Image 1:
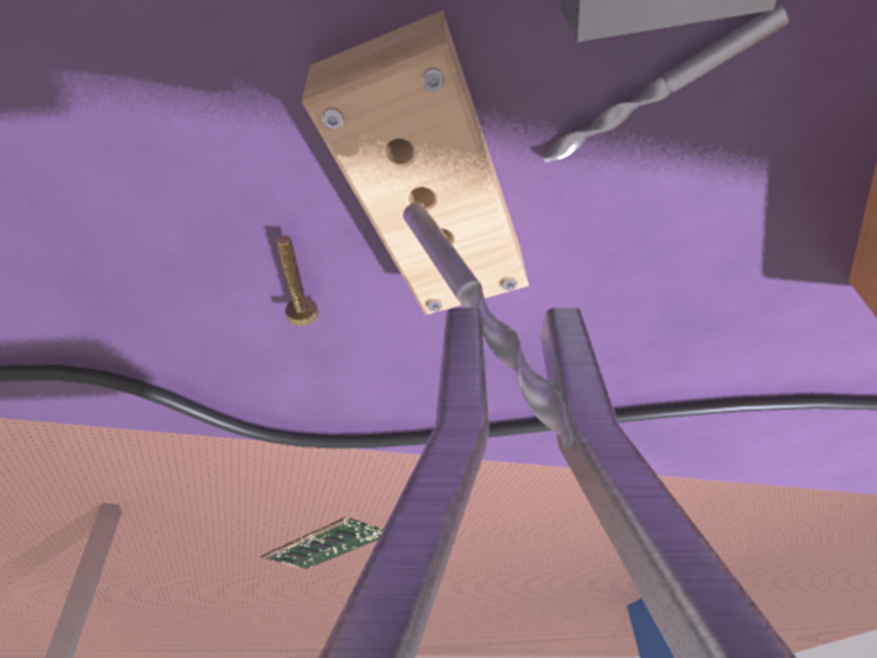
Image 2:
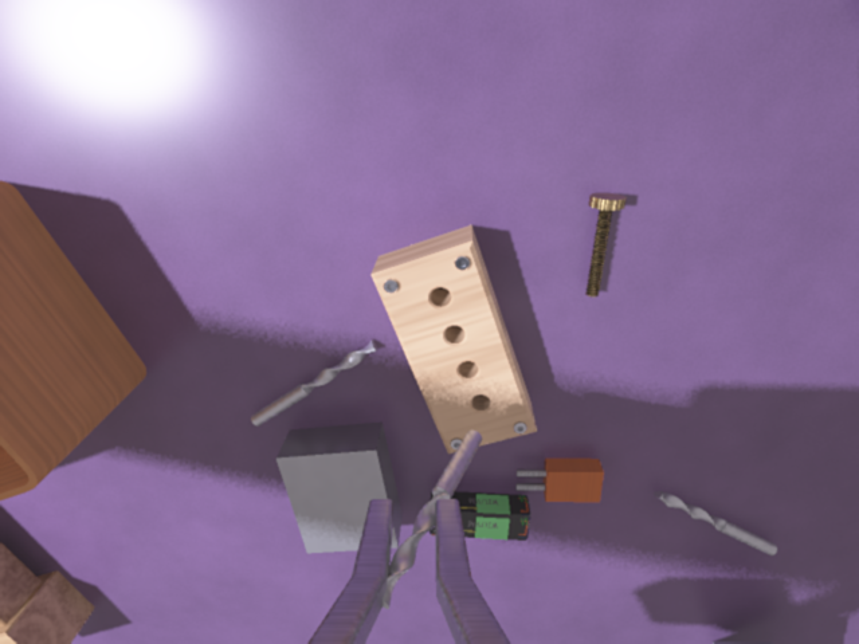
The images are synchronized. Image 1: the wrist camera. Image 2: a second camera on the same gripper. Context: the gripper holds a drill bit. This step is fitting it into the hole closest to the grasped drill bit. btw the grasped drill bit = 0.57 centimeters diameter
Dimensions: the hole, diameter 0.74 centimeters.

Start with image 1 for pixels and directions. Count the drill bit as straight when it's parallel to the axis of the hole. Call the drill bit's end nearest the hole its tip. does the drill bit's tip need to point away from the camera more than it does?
no
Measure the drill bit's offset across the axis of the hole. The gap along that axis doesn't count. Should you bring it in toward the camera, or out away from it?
In toward the camera
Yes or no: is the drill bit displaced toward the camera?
No
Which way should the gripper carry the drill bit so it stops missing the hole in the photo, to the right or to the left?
It should carry it to the left.
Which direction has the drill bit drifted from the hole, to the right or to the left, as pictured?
It has drifted to the right.
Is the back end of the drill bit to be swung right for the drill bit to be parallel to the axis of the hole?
no
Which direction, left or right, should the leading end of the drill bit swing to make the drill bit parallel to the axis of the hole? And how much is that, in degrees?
right, 21 degrees
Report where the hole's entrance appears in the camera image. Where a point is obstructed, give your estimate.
(399, 153)
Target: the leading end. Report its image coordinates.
(413, 211)
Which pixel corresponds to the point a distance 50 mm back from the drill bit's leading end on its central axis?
(521, 366)
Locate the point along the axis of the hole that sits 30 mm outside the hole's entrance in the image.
(400, 227)
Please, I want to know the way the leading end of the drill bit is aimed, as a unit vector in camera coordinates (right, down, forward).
[-0.41, -0.68, 0.61]
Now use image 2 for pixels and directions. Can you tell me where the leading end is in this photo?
(474, 436)
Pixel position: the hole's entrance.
(481, 403)
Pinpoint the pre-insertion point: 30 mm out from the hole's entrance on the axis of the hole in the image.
(484, 455)
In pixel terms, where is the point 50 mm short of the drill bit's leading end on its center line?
(410, 547)
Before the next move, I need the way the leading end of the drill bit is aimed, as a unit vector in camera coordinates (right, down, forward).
[0.41, -0.42, 0.81]
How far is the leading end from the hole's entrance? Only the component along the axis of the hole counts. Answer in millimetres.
22 mm
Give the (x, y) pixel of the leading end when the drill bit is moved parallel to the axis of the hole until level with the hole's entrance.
(473, 399)
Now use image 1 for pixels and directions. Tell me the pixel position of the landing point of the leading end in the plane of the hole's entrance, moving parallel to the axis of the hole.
(411, 158)
